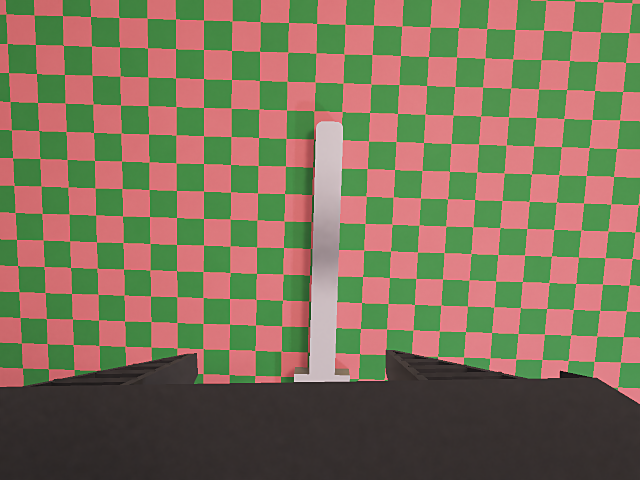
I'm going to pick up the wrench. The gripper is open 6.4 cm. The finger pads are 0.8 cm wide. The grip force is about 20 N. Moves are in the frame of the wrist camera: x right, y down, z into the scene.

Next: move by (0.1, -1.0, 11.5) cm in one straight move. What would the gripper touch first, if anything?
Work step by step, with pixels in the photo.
Path of the gripper's tip: (291, 362) to (306, 286)
Height above the table: 10.8 cm to -0.8 cm
After 10.8 cm, a finger hits the table at (251, 284).
Answer: The table

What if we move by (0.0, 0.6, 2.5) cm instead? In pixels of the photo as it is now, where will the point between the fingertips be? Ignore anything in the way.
(296, 355)

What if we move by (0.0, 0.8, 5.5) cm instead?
(300, 339)

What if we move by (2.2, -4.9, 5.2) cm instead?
(344, 224)

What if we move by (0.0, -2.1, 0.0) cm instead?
(291, 302)

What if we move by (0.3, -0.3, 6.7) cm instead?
(308, 311)

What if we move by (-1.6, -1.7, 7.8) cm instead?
(274, 283)

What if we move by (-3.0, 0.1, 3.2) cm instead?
(228, 339)

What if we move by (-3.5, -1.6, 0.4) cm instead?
(190, 312)
